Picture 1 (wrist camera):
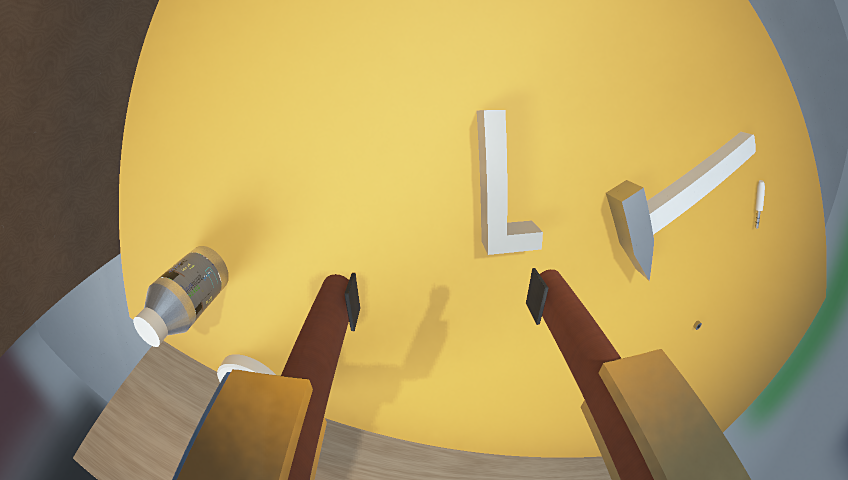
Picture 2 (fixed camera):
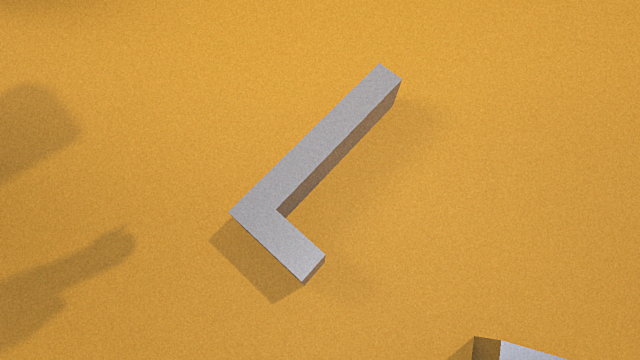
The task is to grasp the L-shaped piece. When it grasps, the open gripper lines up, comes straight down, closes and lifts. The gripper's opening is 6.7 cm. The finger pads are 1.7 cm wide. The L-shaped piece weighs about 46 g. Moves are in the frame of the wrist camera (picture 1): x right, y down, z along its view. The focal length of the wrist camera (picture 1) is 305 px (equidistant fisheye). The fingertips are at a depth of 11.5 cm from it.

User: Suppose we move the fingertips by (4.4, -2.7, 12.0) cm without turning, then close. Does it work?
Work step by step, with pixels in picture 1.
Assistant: Open fingertips: (448, 230) and (530, 229)
Their height above the table: 1.3 cm
Way in: a finger hits the L-shaped piece at (535, 245).
Answer: No

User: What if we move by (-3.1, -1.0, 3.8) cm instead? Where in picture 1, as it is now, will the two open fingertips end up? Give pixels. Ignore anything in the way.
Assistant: (316, 258) and (445, 256)

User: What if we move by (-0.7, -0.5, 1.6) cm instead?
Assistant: (349, 272) and (501, 270)

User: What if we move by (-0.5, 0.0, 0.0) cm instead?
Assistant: (345, 290) and (516, 286)

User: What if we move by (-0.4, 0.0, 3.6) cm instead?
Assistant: (366, 278) and (498, 275)

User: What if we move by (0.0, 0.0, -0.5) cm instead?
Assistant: (355, 293) and (533, 289)

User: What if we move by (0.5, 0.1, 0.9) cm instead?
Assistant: (374, 290) and (532, 285)

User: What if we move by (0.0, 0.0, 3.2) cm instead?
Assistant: (372, 279) and (507, 276)

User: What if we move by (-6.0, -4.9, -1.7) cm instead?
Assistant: (208, 165) and (369, 149)
